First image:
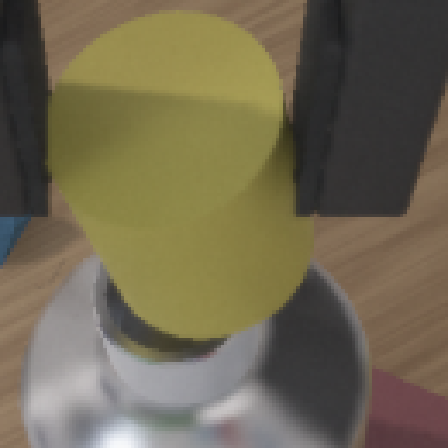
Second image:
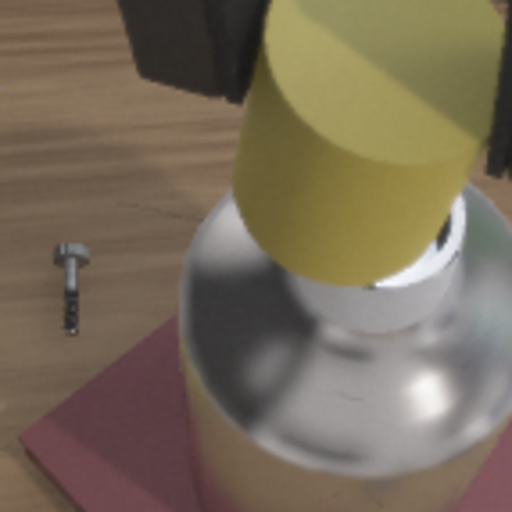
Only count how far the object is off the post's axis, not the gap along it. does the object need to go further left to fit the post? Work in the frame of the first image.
yes
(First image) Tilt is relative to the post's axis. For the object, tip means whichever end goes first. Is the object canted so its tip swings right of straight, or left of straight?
Right
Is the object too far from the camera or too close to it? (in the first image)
Too far from the camera, by 2 mm.
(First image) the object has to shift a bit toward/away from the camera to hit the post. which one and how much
toward, 2 mm
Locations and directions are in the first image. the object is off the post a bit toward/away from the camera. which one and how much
away, 2 mm
